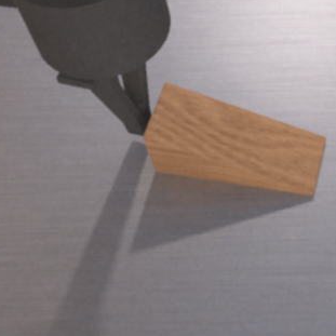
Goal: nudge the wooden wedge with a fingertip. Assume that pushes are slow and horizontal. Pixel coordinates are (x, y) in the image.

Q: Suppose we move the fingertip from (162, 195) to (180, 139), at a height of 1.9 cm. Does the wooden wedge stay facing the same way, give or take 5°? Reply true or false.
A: false
